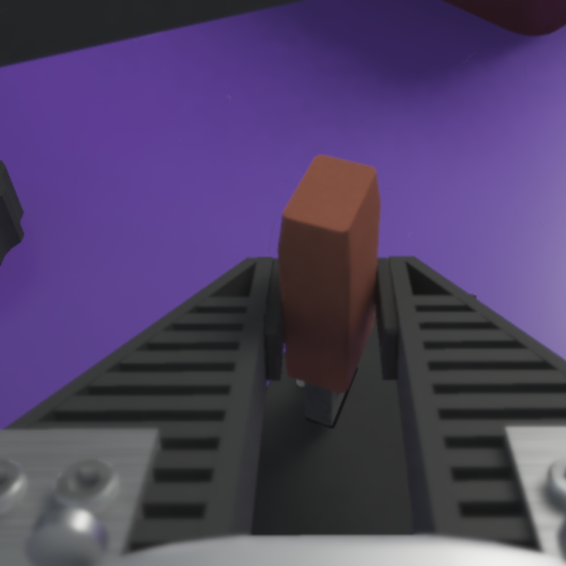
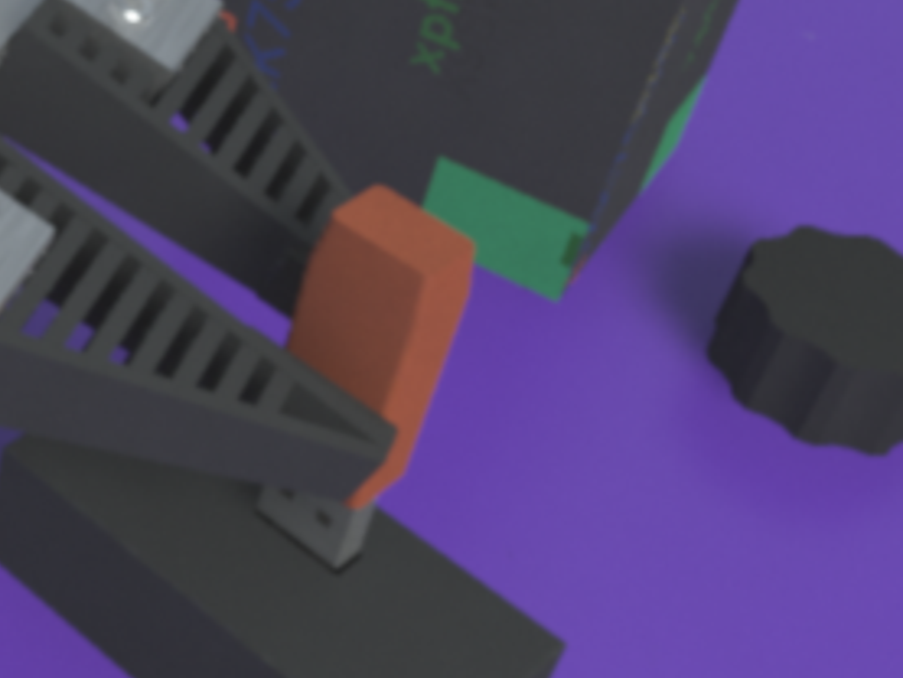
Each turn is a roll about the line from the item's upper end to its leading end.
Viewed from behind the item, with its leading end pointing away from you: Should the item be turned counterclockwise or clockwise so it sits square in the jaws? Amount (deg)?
counterclockwise, 20 degrees

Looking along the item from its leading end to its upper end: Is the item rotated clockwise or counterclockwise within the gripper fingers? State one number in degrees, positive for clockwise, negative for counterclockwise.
-20

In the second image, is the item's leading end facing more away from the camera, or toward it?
away
